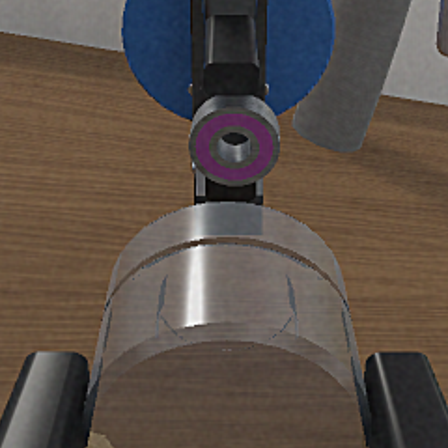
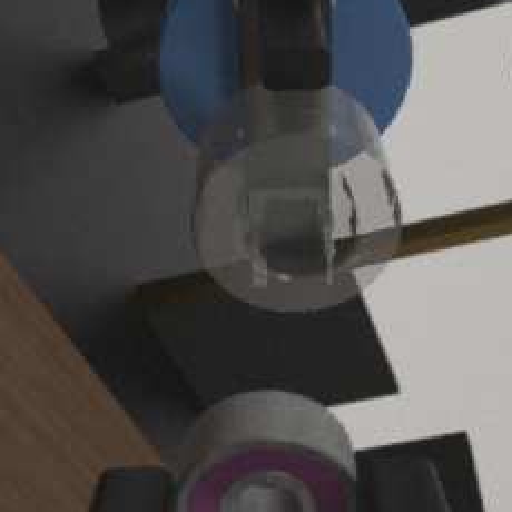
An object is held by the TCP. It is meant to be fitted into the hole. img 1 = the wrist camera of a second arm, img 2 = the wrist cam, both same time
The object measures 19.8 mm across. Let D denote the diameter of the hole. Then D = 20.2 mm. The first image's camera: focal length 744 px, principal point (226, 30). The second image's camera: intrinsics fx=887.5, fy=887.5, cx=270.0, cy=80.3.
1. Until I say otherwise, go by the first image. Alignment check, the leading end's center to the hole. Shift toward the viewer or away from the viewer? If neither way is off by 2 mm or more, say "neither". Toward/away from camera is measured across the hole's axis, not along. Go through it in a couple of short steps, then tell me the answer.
The first image: leading end at (234, 147), hole at (226, 296)
The second image: leading end at (266, 461), hole at (297, 227)
Let g be the gap along the axis, d the offset away from the first image's camera, and s the offset to the right in the first image
s ≈ 1.5 mm
In the first image it looks 30.3 mm out along the axis: 0.68 g - 0.73 d + 0.01 s = 30.3
In the second image it looks -6.0 mm across the axis (right is positive): -1.0 d + 0.08 s = -6.0
Solving: g = 51.1 mm, d = 6.1 mm
Answer: toward
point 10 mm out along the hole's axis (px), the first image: (226, 251)
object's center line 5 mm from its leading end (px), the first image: (234, 135)
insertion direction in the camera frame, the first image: [0.00, 0.40, -0.92]
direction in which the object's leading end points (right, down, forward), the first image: [-0.04, 0.39, -0.92]
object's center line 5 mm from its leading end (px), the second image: (266, 496)
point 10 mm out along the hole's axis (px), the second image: (300, 262)
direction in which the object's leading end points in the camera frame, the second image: [-0.02, -0.36, 0.93]
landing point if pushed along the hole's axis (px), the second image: (260, 220)
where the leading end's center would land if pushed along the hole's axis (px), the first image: (237, 327)
